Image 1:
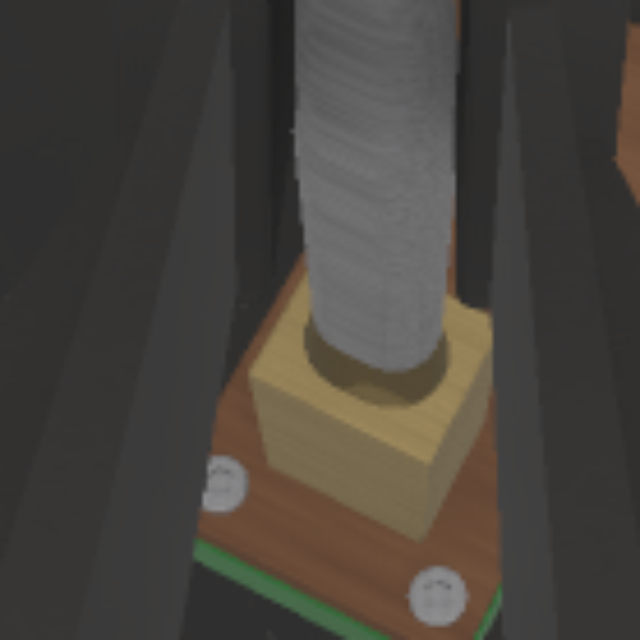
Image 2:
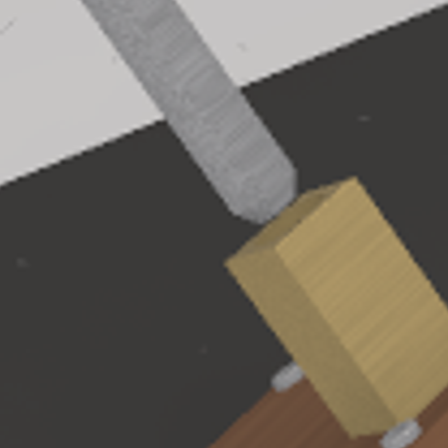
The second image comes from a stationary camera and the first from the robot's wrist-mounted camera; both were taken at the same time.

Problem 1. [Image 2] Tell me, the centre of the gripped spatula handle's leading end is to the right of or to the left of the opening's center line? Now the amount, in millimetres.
left, 0.7 mm

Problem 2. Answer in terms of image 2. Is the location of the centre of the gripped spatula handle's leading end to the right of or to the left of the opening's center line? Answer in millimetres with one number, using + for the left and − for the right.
0.7
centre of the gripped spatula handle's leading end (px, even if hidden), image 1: (377, 329)
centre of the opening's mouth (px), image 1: (376, 345)
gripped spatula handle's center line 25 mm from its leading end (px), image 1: (376, 238)
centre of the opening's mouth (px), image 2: (289, 219)
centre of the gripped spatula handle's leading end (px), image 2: (277, 209)
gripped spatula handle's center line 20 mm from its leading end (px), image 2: (207, 111)
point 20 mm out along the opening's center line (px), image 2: (219, 122)
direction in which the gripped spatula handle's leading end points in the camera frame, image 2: [0.55, 0.80, 0.23]
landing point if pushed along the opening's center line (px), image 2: (285, 221)
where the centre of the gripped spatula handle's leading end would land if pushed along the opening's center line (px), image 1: (377, 337)

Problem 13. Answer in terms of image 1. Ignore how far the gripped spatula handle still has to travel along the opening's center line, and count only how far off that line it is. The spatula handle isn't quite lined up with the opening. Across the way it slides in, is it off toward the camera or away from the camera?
away

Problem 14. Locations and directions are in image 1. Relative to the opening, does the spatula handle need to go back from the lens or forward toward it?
Forward toward the lens, 0.8 mm.
